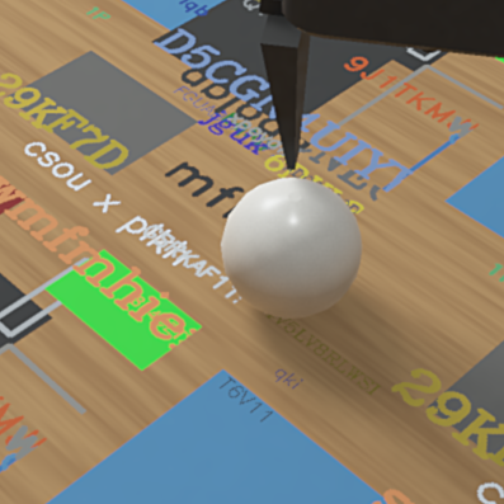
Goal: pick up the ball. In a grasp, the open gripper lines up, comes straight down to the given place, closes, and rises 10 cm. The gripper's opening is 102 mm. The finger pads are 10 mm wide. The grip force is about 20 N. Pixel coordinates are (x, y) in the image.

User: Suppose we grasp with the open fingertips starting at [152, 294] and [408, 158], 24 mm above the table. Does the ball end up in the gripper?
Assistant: Yes.
